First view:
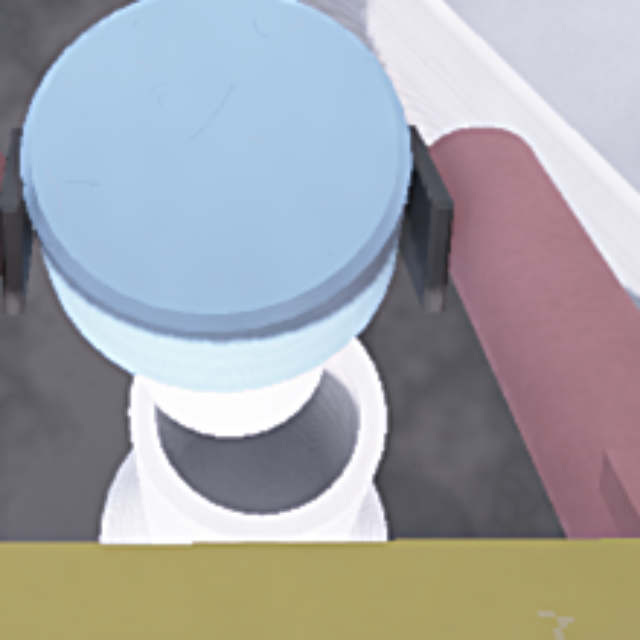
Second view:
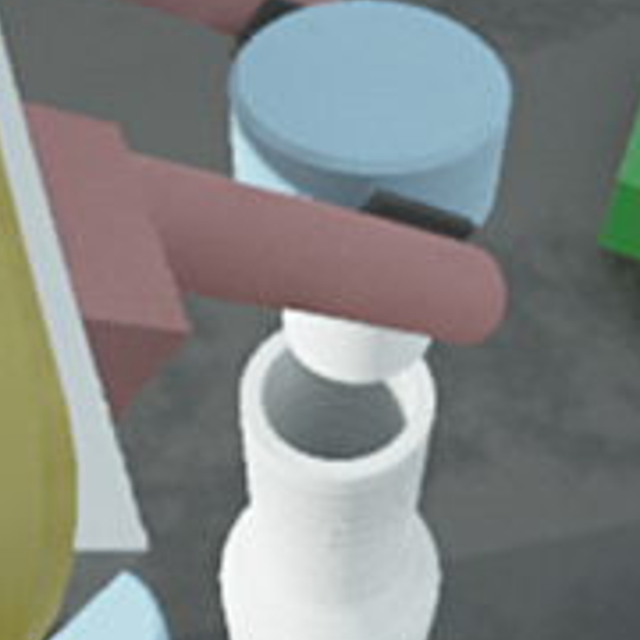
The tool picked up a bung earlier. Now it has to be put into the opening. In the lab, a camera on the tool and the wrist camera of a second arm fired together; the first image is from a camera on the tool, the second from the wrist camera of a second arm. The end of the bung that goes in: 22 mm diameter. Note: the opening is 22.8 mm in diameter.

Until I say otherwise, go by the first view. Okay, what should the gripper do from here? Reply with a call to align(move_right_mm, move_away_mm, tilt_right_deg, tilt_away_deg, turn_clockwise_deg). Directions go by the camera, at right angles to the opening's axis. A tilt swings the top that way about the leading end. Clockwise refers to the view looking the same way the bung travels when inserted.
align(3.5, -3.7, 3, -1, 0)
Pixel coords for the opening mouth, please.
x=256, y=410
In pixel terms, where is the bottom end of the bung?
x=229, y=339
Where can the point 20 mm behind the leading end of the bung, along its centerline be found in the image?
x=222, y=262
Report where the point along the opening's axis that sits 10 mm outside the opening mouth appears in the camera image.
x=259, y=382
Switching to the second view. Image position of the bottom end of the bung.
x=358, y=323
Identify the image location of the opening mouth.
x=337, y=394
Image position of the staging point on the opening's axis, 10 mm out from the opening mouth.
x=338, y=355
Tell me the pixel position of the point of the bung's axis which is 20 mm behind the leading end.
x=363, y=222
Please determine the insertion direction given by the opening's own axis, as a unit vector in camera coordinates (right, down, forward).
[0.06, 0.48, 0.88]
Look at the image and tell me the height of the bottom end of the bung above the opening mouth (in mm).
12
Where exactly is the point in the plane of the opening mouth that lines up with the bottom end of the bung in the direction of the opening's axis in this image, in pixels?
x=356, y=370
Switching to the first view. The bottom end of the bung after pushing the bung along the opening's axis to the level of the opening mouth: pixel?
x=227, y=375
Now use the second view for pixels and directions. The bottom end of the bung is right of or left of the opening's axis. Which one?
Right
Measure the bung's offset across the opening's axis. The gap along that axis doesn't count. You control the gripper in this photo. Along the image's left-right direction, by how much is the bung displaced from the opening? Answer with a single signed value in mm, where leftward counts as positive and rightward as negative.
-3 mm
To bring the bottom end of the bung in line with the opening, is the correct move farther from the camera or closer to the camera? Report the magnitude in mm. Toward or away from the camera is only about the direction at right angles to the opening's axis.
4 mm closer
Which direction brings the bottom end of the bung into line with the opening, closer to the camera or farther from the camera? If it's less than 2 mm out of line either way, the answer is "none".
Closer
